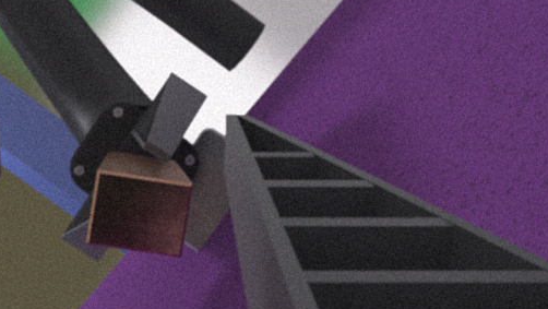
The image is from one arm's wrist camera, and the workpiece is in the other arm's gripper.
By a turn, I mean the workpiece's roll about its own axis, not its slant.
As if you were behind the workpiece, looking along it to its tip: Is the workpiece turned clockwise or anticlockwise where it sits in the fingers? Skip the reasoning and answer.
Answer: Clockwise
